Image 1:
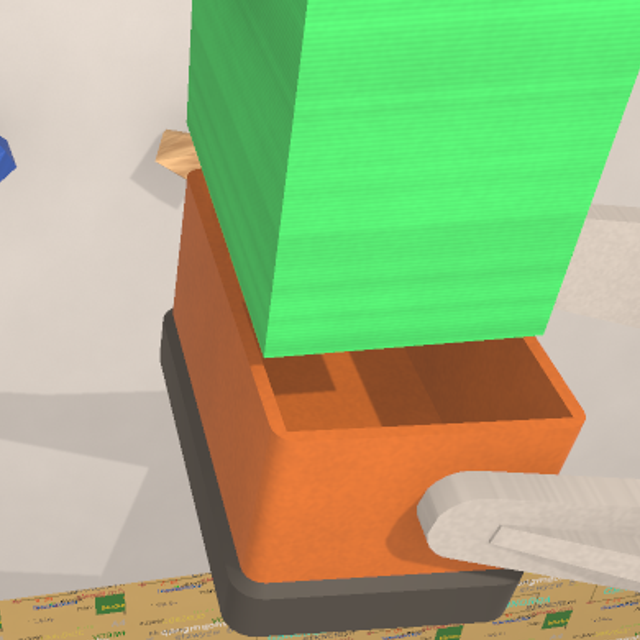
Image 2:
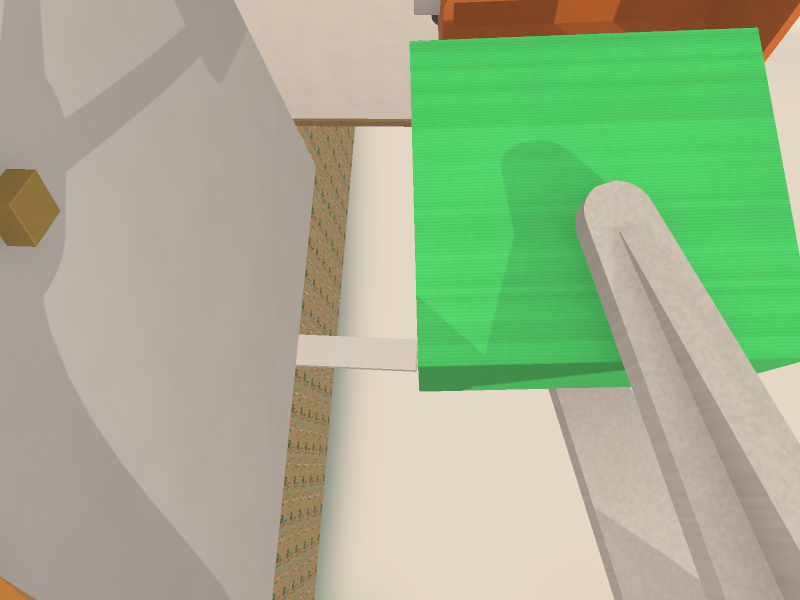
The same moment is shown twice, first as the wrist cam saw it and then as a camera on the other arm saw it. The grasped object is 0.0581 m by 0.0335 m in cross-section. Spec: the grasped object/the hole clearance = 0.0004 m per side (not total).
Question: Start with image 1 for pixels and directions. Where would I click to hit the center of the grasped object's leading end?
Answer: (340, 215)
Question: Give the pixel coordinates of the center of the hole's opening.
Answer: (360, 279)
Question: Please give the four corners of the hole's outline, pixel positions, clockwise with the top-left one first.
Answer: (197, 174), (413, 167), (573, 417), (286, 431)
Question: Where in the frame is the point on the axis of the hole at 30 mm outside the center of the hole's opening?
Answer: (415, 59)
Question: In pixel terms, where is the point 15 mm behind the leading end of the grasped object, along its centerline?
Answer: (358, 111)
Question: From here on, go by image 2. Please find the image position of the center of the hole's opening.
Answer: (603, 62)
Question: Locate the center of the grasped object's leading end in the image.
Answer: (561, 90)
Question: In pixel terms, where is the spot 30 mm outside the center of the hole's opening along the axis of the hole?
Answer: (621, 203)
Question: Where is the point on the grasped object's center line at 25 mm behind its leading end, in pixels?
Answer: (572, 211)
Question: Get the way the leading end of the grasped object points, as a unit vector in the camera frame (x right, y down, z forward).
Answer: [-0.02, -0.97, 0.25]
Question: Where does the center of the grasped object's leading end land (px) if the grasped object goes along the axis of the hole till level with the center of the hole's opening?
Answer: (559, 68)
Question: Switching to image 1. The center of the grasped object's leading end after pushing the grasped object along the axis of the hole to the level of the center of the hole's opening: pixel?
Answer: (333, 246)
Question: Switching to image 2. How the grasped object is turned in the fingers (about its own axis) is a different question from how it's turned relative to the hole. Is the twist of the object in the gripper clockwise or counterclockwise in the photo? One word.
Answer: counterclockwise
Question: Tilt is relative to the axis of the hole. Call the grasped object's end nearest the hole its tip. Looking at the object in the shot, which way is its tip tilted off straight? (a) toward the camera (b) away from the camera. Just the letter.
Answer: a
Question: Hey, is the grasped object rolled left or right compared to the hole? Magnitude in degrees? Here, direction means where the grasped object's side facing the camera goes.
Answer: 1° right
